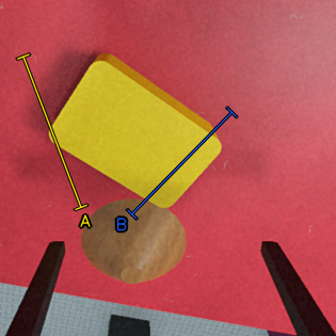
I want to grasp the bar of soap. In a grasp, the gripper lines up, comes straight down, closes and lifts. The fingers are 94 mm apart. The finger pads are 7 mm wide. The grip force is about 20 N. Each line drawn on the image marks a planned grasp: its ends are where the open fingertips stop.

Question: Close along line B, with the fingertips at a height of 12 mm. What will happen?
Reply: It's held firmly, and lifts cleanly.
